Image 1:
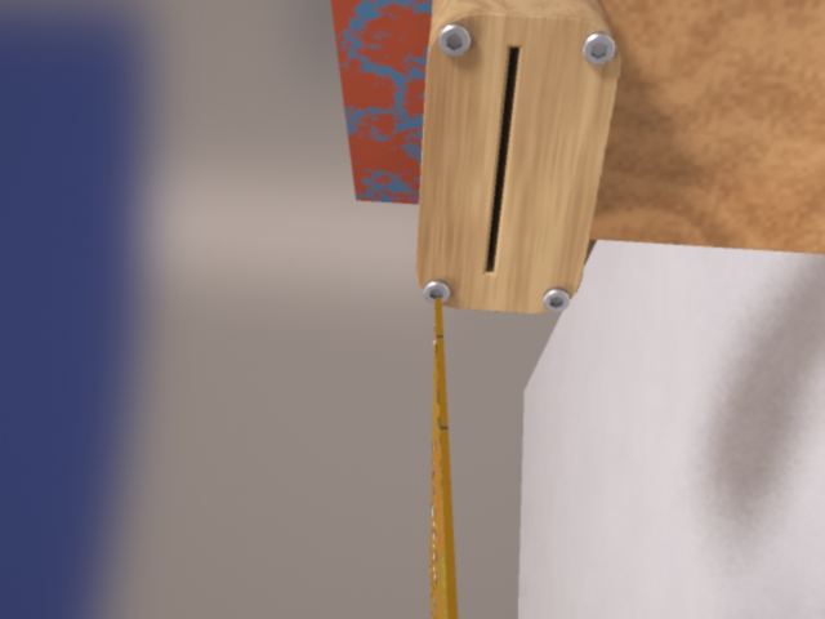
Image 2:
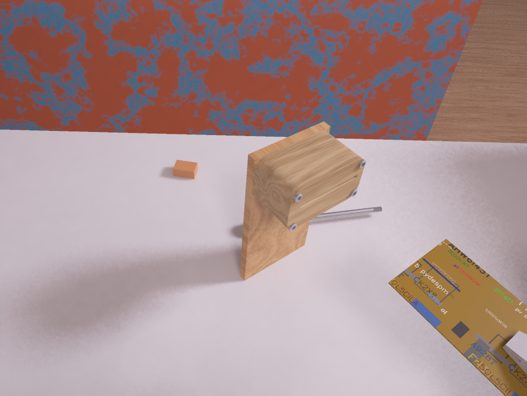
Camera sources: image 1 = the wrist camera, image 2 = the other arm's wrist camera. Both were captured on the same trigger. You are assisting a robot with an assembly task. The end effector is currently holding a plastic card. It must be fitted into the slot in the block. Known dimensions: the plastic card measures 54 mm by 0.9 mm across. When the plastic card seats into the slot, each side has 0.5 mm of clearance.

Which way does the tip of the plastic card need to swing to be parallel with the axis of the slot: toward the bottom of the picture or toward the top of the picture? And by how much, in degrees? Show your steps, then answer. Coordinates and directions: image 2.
Tip at (418, 259)
50 mm back along its center line: (489, 323)
If it were straight, that would be at (491, 320)
The difference has a component of 3.5 px toward the bottom of the picture
At about 1.85 px/mm, that's 3.5 / 1.85 = 1.9 mm
Its back end leans asin(1.9 / 50) = 2° that way, so its tip points toward the top of the picture
=> Down, 2°
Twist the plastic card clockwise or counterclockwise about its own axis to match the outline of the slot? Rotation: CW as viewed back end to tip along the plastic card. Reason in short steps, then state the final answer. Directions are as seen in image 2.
Across its tip, its midline runs from (389, 281) to (444, 240)
Matched to the slot, that would run from (390, 280) to (443, 241)
So it's rolled about 2° counterclockwise
=> Clockwise
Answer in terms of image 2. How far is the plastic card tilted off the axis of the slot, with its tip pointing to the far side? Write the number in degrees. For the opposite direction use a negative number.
-3
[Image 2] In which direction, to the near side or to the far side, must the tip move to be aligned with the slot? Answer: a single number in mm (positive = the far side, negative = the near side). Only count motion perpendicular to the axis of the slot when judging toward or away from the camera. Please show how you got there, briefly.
Image 2: tip at (418, 259), slot at (329, 190)
Image 1: tip at (434, 442), slot at (501, 170)
Let g be the gap along the axis, d the offset away from image 2's camera, and s the offset downward in image 2
s ≈ -2.3 mm
In image 2 it looks 66.6 mm out along the axis: 0.9 g + 0.44 d = 66.6
In image 1 it looks -12.6 mm across the axis (right is positive): 0.84 d + 0.54 s = -12.6
Solving: g = 80.6 mm, d = -13.5 mm
=> 13.5
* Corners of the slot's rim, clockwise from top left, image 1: (510, 49), (519, 50), (494, 272), (486, 272)
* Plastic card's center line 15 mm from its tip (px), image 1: (437, 518)
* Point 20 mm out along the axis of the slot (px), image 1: (504, 213)
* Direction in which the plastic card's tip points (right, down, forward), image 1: [0.00, -0.58, 0.81]
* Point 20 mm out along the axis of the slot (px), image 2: (349, 207)
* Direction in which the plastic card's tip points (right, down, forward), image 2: [-0.61, -0.63, 0.48]
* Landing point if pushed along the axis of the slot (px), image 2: (325, 182)
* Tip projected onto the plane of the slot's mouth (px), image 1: (447, 195)
